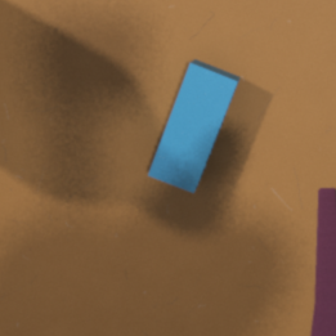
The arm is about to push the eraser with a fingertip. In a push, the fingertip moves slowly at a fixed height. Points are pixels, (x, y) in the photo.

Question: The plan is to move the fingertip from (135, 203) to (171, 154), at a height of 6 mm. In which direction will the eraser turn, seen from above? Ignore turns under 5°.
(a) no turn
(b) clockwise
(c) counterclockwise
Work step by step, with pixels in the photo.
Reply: In the photo, it goes mostly up.
The center of mass is at (194, 125).
The push's line passes through the center of mass.
Pushing up, through the center of mass, slides it with almost no turn.
Answer: a
